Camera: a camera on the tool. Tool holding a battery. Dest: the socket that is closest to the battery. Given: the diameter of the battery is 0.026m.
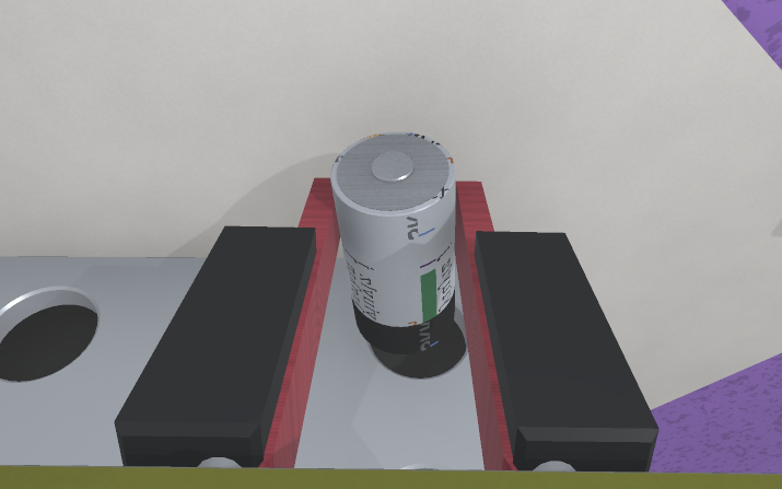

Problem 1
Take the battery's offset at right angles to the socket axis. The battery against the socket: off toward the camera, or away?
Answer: toward the camera
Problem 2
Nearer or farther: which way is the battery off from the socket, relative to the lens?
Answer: Nearer
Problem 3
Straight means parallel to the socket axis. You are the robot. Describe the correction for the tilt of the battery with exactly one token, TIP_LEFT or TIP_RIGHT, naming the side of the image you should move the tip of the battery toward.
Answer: TIP_LEFT
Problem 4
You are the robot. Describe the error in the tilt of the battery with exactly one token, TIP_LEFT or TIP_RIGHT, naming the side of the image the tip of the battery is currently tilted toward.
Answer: TIP_RIGHT
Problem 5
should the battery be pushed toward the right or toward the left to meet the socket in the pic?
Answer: toward the right
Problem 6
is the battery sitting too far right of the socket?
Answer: no
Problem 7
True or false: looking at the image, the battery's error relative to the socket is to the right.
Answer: False
